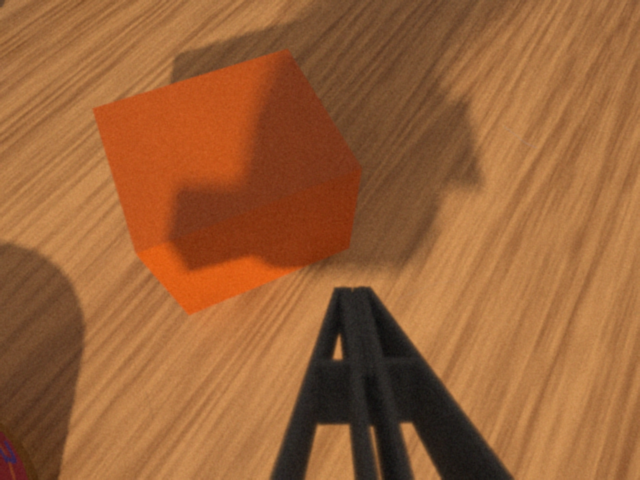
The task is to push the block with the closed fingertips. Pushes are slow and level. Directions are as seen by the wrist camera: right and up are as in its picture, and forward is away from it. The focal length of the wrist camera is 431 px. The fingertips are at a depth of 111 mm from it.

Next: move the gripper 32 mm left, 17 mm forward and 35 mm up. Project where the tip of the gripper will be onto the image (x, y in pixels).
(238, 182)

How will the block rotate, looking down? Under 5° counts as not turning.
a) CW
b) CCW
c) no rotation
c
